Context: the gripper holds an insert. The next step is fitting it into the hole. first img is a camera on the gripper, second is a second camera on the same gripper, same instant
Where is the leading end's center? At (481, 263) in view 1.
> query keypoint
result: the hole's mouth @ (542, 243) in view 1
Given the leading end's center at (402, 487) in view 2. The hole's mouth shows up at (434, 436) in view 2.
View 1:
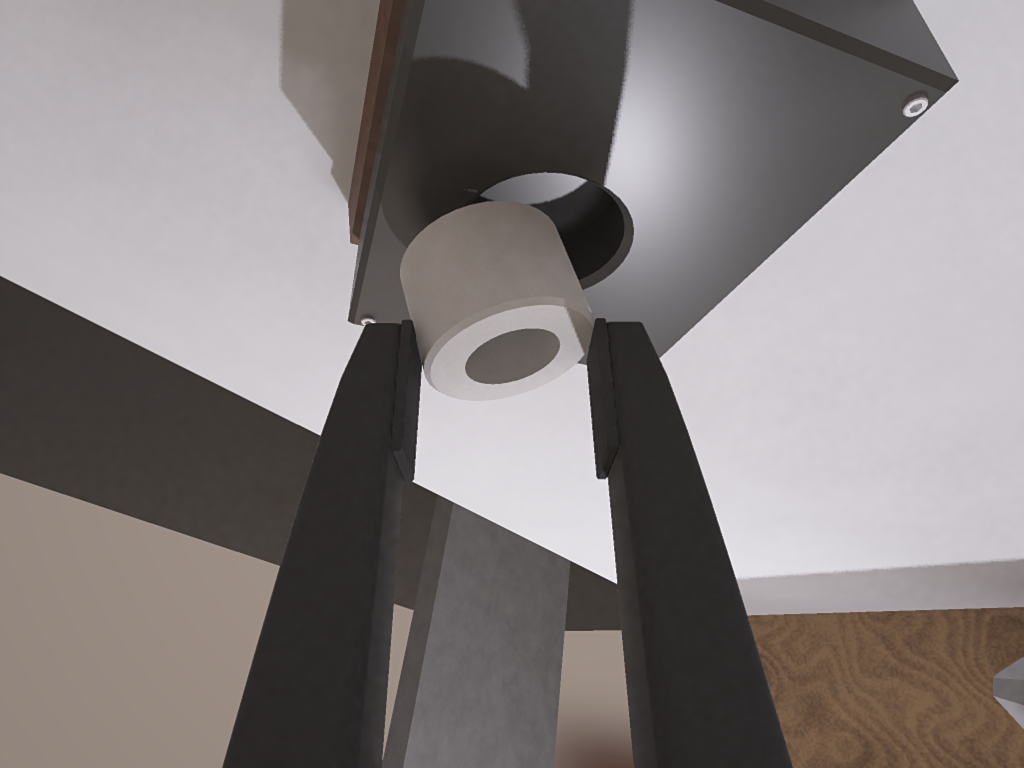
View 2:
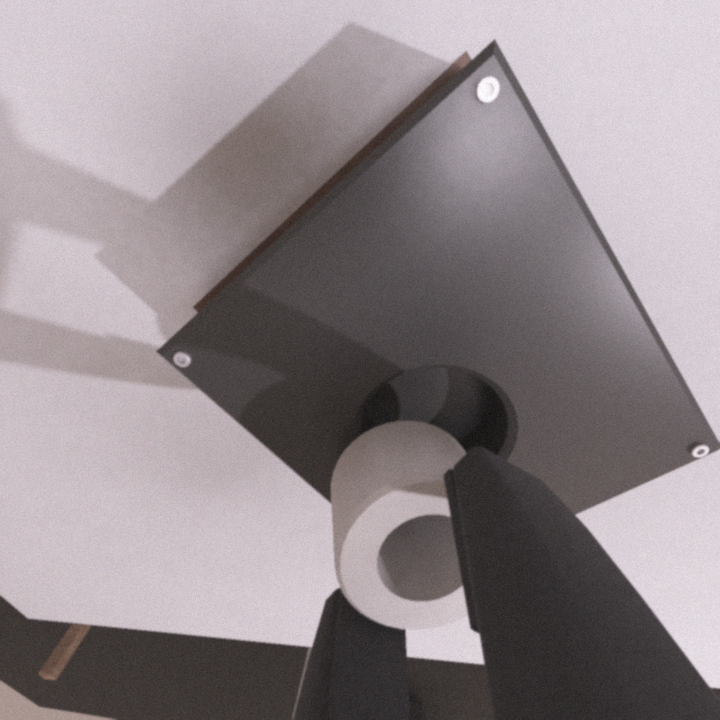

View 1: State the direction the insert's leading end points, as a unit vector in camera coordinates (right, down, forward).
[-0.28, -0.85, 0.46]
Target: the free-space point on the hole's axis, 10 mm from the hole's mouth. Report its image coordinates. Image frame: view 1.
(543, 276)
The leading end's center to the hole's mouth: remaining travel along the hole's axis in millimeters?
6.8 mm
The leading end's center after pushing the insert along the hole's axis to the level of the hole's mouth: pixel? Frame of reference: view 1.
(481, 241)
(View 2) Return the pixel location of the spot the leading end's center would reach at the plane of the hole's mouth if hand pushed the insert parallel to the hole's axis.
(401, 469)
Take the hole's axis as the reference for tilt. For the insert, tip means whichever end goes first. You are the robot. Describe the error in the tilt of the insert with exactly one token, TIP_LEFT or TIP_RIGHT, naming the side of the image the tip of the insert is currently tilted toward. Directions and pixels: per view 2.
TIP_LEFT
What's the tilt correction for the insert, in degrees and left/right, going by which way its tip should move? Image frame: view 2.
10° right
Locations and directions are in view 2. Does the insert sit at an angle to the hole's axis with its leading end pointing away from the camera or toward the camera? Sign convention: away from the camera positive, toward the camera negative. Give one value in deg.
+12
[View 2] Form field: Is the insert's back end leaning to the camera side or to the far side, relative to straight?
The back end leans 12° to the camera side.
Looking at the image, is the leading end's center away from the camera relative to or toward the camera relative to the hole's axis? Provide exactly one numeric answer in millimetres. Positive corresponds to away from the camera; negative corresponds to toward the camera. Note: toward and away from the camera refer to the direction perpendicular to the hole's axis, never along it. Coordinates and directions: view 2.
+10.5
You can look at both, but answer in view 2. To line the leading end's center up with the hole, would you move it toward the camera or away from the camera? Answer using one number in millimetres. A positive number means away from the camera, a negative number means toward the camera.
-10.5
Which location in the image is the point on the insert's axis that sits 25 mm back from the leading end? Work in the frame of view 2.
(425, 553)
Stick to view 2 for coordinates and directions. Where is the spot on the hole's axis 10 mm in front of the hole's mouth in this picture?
(438, 462)
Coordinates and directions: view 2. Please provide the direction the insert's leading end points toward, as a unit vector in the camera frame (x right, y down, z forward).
[-0.10, -0.25, 0.96]
